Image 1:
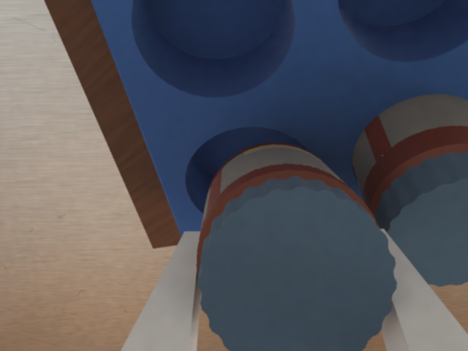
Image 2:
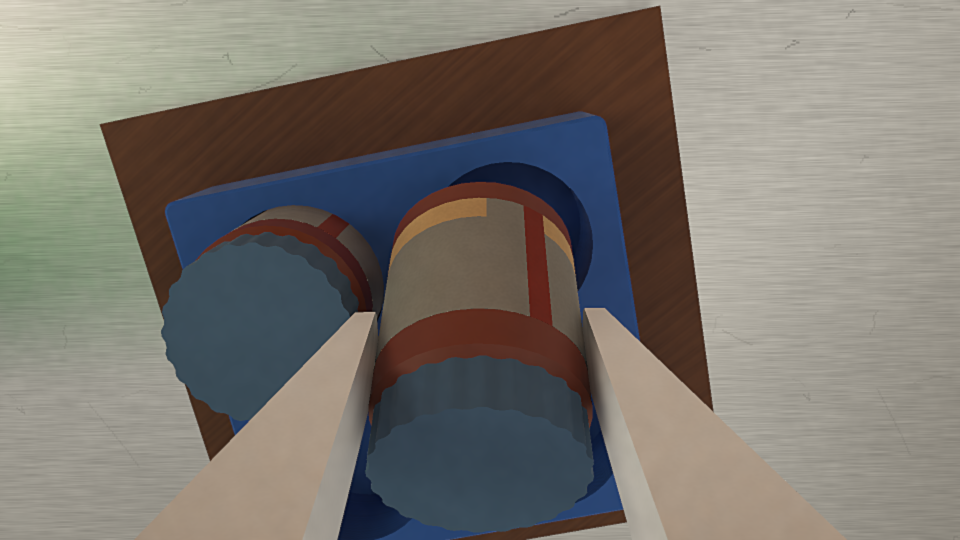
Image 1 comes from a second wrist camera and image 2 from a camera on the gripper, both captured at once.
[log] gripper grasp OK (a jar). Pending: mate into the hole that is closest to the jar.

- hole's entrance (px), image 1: [251, 181]
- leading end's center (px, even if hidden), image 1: [273, 208]
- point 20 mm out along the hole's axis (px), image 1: [253, 219]
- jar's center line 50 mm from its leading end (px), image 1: [288, 255]
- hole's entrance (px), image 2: [507, 247]
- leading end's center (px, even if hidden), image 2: [482, 250]
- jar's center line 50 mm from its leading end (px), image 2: [480, 399]
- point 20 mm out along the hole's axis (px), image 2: [510, 264]
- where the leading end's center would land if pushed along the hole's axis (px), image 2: [482, 240]
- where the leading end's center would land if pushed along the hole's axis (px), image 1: [270, 185]

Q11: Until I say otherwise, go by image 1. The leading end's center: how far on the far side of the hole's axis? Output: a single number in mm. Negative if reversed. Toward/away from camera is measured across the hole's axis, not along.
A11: +2.6

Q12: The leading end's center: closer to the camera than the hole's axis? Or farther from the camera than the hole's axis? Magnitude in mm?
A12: farther, 2.6 mm

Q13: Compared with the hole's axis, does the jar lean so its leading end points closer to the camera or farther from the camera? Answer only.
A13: farther

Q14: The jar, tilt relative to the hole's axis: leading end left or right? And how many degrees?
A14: left, 2 deg

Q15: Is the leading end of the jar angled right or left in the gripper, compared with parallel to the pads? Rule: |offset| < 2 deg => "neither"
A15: neither

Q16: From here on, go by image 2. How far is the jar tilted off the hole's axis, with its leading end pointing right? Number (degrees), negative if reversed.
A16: 0
